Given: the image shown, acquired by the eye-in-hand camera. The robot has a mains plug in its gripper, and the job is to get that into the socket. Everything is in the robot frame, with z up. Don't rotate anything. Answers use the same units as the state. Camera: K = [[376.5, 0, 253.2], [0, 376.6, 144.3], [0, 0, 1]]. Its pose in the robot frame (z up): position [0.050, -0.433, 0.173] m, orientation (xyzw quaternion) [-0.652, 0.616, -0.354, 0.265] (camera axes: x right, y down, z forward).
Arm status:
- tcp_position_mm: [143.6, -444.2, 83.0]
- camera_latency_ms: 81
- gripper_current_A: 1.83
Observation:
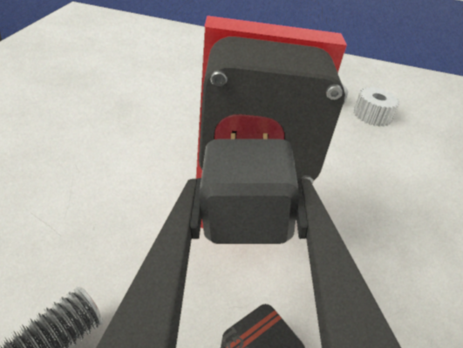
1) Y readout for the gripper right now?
-444.2 mm
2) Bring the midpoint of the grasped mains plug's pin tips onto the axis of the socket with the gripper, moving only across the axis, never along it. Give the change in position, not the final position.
[0.0, -0.1, 0.0]
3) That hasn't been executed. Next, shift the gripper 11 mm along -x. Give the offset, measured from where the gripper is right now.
[-11.0, 0.0, 0.0]
